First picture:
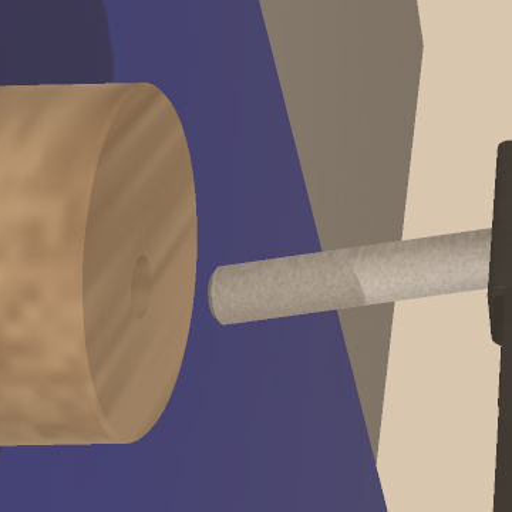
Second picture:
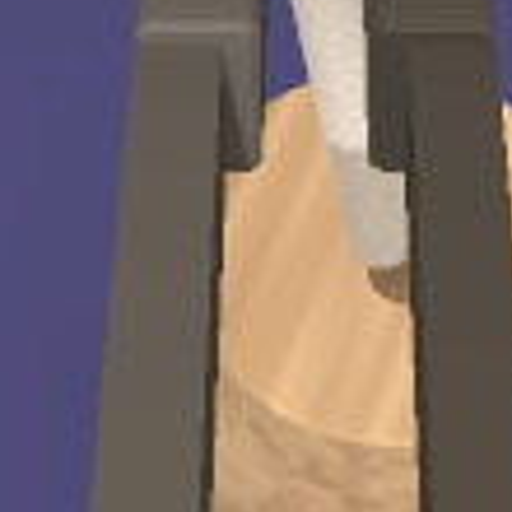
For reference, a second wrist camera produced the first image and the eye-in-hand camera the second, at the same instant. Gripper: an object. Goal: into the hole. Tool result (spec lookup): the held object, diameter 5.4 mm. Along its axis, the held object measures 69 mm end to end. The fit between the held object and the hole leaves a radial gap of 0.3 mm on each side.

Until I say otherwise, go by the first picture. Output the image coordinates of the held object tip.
(216, 296)
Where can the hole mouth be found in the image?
(141, 287)
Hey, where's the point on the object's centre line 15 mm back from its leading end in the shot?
(371, 274)
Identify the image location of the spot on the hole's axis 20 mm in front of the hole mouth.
(348, 282)
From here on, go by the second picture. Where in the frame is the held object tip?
(384, 240)
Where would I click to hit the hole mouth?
(405, 269)
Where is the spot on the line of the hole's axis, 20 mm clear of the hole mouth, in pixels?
(412, 110)
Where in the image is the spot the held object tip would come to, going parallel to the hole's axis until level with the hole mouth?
(382, 303)
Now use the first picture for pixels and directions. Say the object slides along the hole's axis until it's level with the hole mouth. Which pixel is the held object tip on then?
(128, 297)
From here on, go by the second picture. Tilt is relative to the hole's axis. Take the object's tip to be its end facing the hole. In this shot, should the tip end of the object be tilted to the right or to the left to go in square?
It should be tilted to the left.
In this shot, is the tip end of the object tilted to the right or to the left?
It's tilted to the right.
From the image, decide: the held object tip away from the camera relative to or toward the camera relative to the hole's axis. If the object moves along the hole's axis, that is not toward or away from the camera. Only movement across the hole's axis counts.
Toward
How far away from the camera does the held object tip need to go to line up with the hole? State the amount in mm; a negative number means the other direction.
3
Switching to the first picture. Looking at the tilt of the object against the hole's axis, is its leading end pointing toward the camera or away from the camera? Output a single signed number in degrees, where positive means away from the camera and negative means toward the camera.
6
